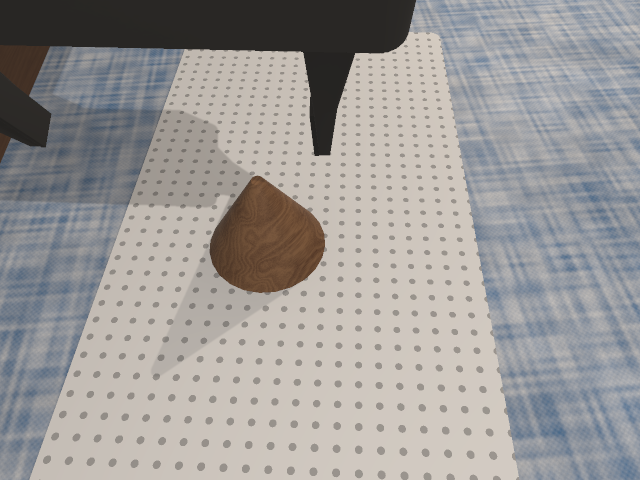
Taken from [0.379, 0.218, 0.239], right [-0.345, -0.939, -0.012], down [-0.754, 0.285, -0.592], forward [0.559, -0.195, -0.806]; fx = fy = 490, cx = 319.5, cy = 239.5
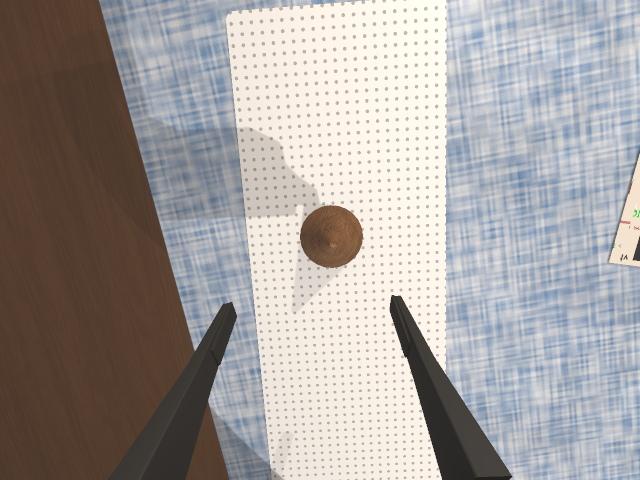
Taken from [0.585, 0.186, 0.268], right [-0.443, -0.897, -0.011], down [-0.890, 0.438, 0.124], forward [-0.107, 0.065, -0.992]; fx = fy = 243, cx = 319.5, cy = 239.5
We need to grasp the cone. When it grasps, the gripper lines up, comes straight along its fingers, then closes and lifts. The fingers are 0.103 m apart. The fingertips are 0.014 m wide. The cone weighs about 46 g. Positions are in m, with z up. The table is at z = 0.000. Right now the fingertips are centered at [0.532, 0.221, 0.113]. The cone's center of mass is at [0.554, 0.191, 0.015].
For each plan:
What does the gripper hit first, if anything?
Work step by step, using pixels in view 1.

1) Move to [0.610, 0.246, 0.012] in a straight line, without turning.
Path of the gripper's tip: [180, 134] to [155, 188]
Height above the table: 0.113 m to 0.012 m
After 0.073 m, a finger hits the cone at [262, 181].
Answer: The cone
